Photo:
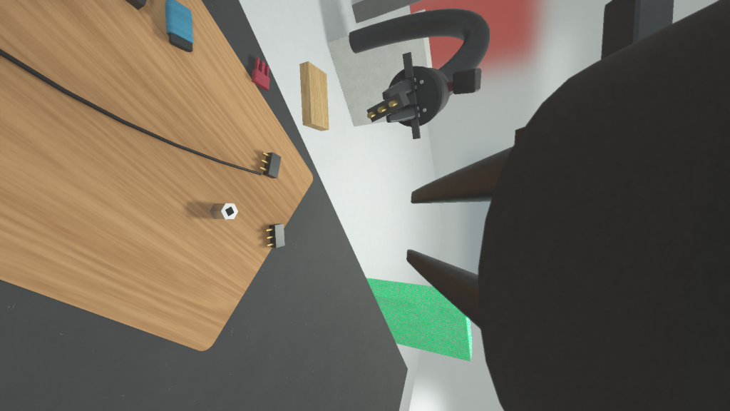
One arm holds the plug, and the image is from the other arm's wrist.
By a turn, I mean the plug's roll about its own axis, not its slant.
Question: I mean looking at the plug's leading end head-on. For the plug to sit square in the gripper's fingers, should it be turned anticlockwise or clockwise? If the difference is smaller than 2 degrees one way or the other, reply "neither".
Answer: Clockwise
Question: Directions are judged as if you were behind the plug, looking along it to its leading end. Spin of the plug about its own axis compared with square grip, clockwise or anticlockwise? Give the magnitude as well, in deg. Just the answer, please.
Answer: Clockwise, 15.2 degrees
